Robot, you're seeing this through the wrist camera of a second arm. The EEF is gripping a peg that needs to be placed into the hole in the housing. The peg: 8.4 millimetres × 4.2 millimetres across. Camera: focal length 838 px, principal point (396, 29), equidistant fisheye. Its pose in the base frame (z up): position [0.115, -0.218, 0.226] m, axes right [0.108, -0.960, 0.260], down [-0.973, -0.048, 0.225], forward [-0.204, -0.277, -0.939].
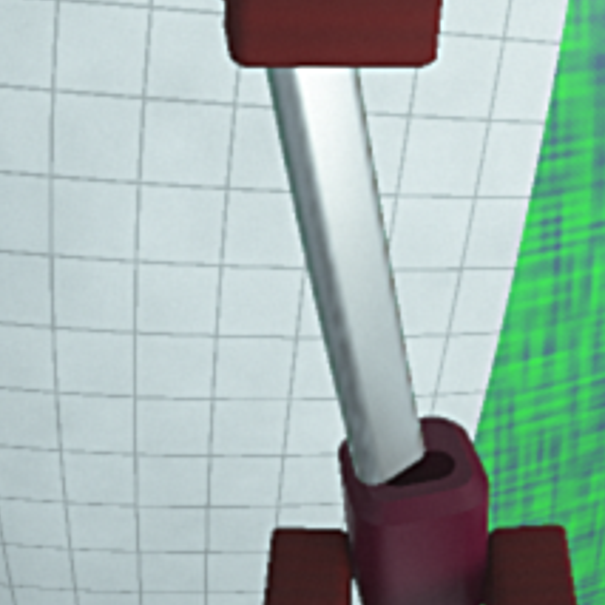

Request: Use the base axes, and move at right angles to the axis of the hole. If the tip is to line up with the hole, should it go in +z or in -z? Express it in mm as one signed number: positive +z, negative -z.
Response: -3.6
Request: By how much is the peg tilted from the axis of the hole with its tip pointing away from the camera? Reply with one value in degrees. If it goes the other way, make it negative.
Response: -1.1
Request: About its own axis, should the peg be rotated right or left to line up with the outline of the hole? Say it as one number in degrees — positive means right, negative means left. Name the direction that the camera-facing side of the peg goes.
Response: -25.8
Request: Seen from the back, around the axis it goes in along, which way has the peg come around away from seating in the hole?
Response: Counterclockwise
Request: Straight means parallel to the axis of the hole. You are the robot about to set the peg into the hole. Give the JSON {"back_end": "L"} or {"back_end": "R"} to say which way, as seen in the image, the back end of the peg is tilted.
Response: {"back_end": "L"}
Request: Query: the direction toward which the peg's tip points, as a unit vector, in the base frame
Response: [-0.97, -0.25, 0.01]
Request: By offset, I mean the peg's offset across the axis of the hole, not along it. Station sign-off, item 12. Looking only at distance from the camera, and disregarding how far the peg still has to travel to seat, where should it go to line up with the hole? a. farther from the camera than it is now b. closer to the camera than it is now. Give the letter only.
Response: a
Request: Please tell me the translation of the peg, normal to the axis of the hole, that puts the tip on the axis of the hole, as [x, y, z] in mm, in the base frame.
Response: [0.7, -3.8, -3.6]
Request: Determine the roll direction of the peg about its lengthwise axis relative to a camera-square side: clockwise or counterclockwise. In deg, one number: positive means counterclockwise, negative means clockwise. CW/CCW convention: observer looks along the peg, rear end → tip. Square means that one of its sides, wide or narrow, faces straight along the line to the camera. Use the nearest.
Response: 30.0
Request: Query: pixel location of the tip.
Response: (390, 461)
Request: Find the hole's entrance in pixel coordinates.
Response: (416, 468)
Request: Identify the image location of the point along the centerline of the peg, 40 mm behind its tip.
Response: (323, 127)
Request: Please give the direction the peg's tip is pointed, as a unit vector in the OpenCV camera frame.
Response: [0.14, 0.96, 0.26]
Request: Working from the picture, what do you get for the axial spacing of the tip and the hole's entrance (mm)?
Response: 6.0 mm
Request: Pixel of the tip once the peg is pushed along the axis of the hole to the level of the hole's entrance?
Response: (392, 496)
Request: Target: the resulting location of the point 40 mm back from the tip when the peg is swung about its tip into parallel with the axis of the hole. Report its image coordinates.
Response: (370, 126)
